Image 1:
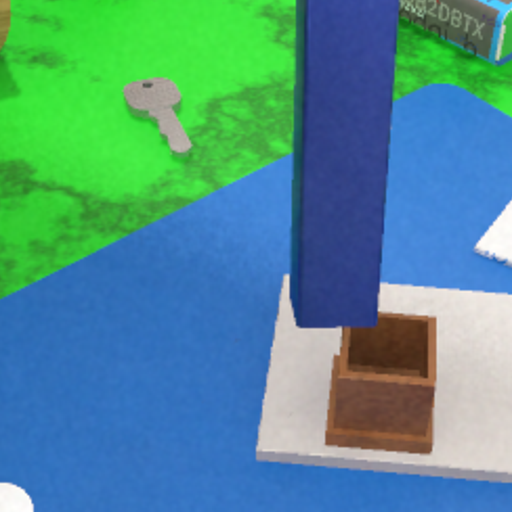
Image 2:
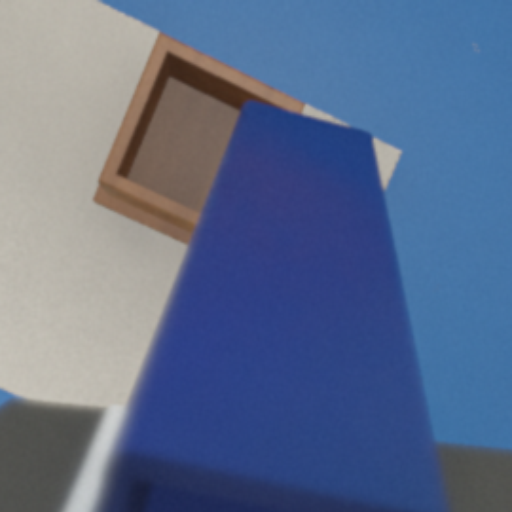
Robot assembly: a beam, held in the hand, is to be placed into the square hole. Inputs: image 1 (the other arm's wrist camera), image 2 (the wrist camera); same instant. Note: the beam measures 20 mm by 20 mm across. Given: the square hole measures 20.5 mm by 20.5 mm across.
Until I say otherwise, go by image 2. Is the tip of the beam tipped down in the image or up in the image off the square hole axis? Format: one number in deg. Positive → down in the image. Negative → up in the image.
-19
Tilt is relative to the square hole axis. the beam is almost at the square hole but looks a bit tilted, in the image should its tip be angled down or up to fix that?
its tip should be angled down.
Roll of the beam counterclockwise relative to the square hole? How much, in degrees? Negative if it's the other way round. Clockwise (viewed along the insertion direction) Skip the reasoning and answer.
11
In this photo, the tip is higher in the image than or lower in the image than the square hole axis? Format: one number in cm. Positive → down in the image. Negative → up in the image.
0.70
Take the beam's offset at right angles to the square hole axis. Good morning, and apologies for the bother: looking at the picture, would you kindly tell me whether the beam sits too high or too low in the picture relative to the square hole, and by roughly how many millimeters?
Too low, by 7.0 mm
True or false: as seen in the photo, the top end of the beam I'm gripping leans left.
True
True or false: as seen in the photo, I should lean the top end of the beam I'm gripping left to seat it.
False
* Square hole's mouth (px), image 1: (388, 345)
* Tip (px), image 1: (332, 310)
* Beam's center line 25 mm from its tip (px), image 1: (336, 216)
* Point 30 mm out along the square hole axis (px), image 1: (400, 258)
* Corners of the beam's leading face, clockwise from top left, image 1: (289, 295), (364, 294), (378, 326), (297, 328)
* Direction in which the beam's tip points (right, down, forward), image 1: [-0.04, 0.87, 0.49]
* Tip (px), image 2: (294, 182)
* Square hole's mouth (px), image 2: (202, 142)
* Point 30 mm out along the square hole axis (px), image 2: (204, 108)
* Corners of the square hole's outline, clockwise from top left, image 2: (167, 50), (288, 110), (236, 230), (115, 174)
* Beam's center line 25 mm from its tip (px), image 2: (289, 227)
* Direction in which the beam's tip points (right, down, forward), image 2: [-0.02, -0.47, 0.88]
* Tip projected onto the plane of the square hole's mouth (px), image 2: (288, 189)
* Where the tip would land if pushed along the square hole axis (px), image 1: (330, 337)
